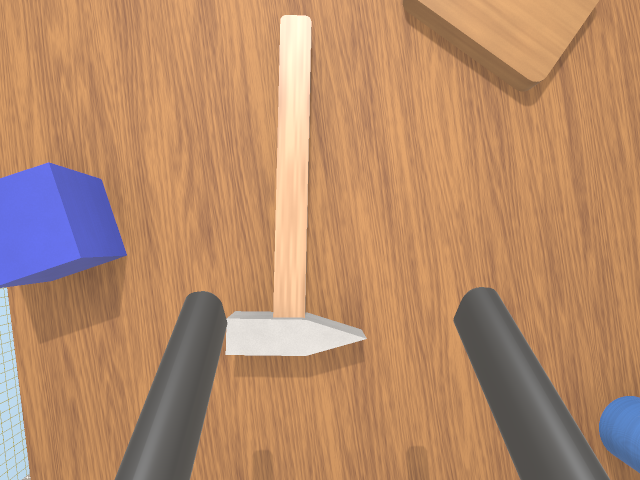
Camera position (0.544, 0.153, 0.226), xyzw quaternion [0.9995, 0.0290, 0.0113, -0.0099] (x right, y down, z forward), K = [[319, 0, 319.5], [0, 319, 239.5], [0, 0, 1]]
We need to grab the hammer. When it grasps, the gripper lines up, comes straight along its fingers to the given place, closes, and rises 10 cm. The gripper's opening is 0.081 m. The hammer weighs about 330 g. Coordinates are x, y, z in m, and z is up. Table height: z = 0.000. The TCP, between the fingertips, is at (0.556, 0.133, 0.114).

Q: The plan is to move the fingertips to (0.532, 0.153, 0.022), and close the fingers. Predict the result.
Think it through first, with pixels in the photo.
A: Open fingertips: (229, 245) and (355, 244)
Their height above the table: 0.022 m
Way in: clear.
The fingers overlap it by 0.003 m from their tips.
They meet a corner or a slope.
That's too steep for friction to hold.
Answer: It slips out as the fingers close.
